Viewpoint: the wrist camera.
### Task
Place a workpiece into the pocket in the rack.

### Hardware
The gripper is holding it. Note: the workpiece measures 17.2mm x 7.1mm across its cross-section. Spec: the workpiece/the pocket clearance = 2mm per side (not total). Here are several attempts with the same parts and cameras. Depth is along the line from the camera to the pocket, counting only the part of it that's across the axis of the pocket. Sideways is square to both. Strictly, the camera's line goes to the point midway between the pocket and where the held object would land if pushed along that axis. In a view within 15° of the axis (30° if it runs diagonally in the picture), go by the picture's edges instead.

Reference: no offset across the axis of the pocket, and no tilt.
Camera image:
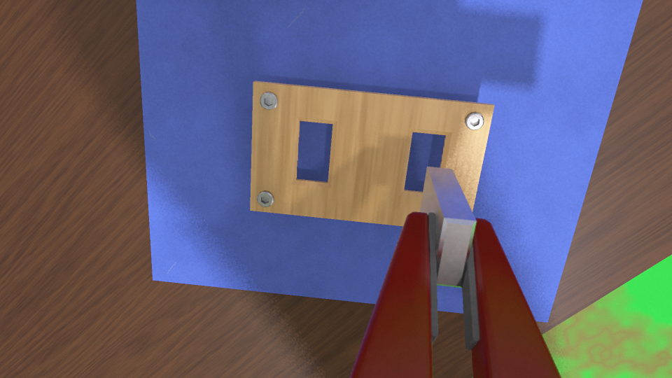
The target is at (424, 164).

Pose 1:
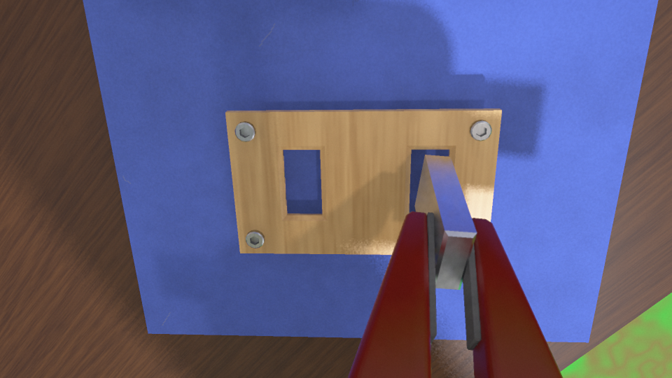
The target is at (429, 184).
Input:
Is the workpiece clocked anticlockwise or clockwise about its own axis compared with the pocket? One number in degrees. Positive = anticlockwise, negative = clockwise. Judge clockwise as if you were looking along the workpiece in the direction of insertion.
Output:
-6
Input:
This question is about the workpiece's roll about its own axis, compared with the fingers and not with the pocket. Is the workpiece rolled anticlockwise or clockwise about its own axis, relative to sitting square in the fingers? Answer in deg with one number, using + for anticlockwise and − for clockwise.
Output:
0
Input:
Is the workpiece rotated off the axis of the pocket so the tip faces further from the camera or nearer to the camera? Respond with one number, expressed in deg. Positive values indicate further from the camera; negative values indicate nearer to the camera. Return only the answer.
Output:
-11
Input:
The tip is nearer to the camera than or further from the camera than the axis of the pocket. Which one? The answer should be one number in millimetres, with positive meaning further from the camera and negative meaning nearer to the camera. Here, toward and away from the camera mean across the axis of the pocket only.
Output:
-2.8

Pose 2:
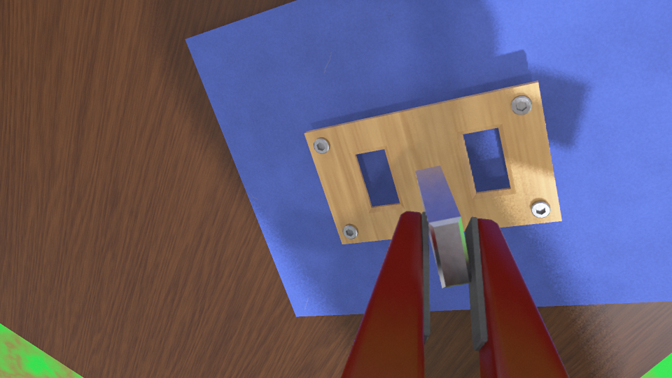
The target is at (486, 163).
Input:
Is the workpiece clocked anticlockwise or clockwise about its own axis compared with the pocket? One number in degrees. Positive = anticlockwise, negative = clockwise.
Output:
-3
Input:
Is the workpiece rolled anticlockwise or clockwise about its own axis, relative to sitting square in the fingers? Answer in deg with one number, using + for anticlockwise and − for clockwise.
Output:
19
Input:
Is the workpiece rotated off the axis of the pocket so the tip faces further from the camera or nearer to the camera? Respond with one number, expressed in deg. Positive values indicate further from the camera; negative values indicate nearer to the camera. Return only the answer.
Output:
7
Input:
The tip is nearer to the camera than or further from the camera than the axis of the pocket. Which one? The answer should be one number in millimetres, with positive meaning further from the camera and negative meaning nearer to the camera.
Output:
3.8
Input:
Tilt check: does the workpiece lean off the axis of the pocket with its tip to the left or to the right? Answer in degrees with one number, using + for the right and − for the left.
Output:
-15

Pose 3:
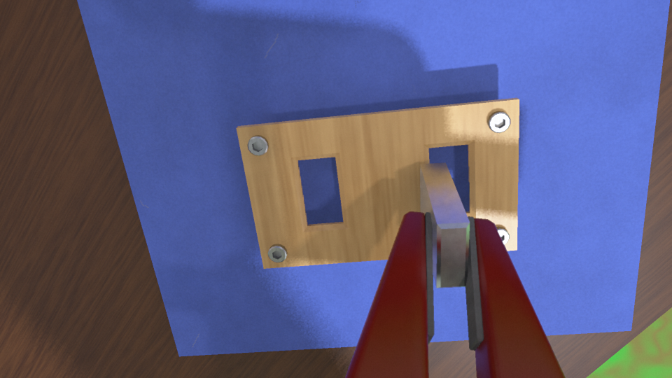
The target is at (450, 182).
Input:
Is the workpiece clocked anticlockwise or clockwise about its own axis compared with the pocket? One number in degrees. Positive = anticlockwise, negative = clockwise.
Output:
-2
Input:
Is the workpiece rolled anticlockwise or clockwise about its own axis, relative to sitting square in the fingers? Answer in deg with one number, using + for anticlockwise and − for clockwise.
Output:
9
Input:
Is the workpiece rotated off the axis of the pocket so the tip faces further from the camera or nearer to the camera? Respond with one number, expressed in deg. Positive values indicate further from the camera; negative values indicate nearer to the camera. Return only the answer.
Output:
-4

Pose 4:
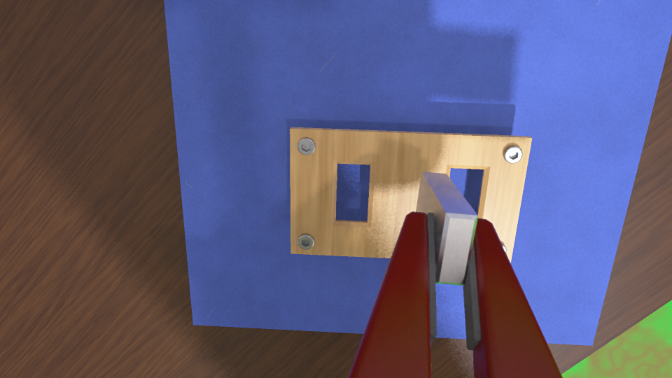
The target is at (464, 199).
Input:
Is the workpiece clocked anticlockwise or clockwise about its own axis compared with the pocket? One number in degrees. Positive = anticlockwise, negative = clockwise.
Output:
-3
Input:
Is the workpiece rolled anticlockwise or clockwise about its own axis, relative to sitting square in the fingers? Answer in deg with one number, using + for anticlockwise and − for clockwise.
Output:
0
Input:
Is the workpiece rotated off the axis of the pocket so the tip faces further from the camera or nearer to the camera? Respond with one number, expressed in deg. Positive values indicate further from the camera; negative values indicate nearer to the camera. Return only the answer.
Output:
2
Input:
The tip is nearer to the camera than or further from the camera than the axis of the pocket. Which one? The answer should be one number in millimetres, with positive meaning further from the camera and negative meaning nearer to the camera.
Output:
-14.5
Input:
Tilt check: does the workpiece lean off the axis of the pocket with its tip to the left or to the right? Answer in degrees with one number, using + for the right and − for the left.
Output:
-4
